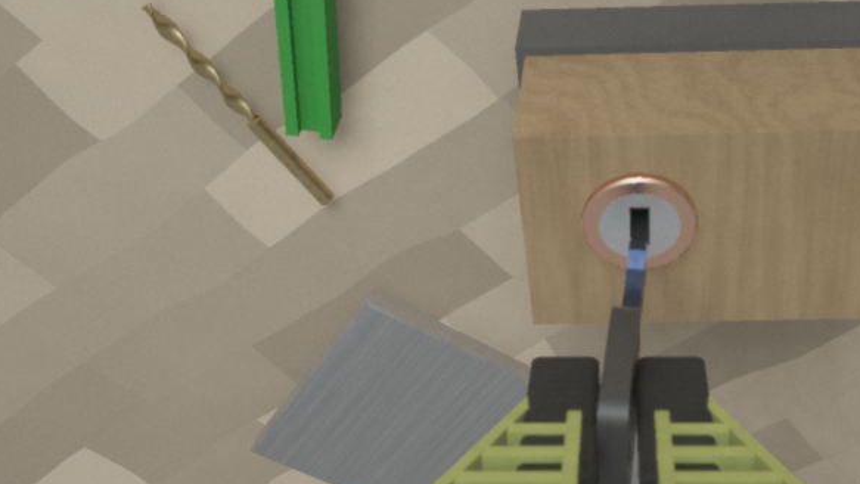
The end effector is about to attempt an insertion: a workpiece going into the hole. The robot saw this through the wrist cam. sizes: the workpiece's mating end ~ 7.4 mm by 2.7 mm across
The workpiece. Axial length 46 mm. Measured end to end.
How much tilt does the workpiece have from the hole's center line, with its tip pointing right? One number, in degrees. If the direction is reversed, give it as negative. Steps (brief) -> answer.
Tip at [639, 246]
30 mm back along its center line: [623, 381]
If it were straight, that would be at [641, 386]
The difference has a component of 18.6 px left
At about 7.34 px/mm, that's 18.6 / 7.34 = 2.5 mm
Its rear end leans asin(2.5 / 30) = 5° that way, so its tip points right
=> 5
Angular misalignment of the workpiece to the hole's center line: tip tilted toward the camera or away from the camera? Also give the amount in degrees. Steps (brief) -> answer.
If it were straight, the workpiece would be seen about 40° from end-on
It's seen about 38° from end-on
Its rear end leans 40 - 38 = 2° toward the camera, so its tip points away from the camera
=> 2 deg away
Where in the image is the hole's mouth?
[639, 226]
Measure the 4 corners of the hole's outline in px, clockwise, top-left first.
[629, 207], [649, 207], [650, 245], [630, 245]
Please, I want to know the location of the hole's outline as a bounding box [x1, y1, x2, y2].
[629, 207, 650, 245]
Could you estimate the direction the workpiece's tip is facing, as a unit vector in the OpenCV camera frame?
[0.09, -0.59, 0.80]
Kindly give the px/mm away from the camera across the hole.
4.8
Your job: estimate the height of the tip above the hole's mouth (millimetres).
5.2
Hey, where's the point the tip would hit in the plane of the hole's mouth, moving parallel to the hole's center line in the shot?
[638, 226]
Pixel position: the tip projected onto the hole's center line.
[640, 247]
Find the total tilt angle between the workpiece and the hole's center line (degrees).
5
